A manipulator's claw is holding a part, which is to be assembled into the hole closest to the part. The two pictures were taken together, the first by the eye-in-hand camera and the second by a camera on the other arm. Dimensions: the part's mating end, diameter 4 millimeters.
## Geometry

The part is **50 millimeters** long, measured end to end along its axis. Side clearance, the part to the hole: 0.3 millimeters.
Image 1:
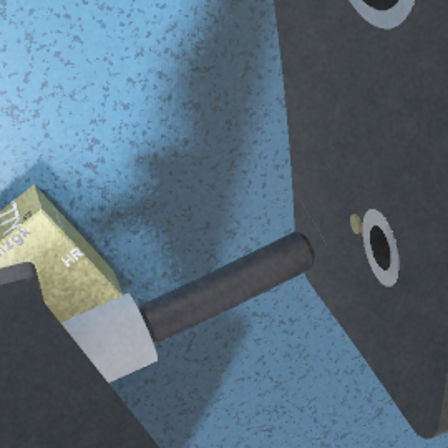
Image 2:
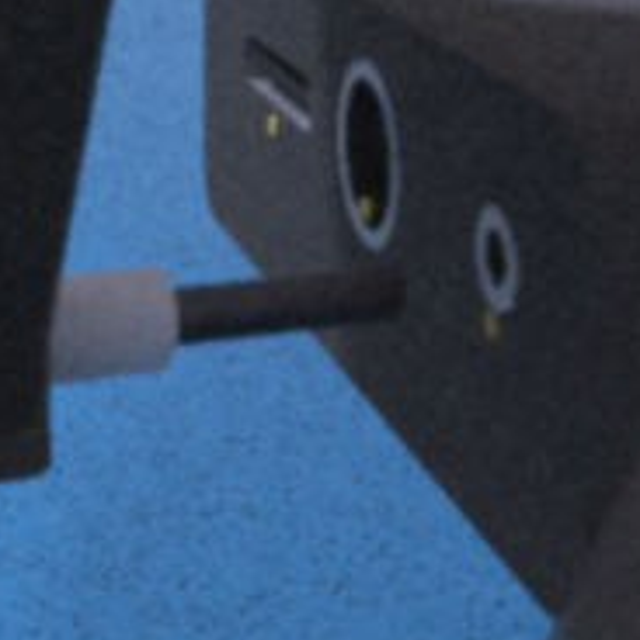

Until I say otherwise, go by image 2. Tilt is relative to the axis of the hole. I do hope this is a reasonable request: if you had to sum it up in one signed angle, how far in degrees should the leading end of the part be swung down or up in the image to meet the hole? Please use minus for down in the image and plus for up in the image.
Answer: +1.7°
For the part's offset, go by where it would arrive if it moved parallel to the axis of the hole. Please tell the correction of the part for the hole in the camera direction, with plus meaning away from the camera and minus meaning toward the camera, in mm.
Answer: -2 mm
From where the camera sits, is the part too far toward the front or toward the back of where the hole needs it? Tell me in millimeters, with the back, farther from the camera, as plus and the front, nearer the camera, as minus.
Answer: +2 mm
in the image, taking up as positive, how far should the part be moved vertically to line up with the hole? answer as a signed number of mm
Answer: +1 mm
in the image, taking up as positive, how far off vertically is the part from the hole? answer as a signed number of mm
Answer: -1 mm
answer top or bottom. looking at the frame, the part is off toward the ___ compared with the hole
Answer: bottom
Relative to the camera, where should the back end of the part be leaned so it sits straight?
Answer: Away from the camera
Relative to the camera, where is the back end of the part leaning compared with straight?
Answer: Toward the camera
